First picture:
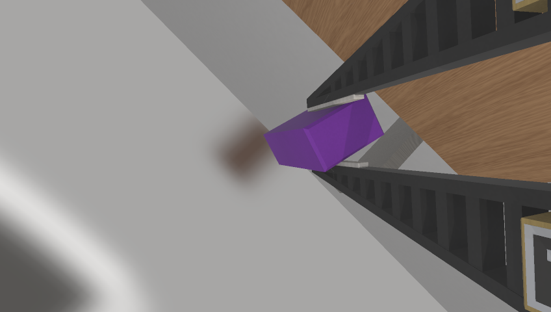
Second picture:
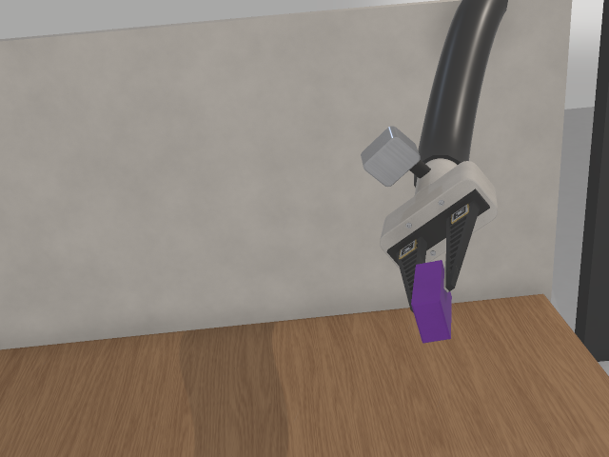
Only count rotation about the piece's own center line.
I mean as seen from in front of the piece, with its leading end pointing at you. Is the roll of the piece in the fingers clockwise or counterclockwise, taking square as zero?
clockwise
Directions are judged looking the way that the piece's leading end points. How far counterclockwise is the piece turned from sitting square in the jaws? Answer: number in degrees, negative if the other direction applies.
24
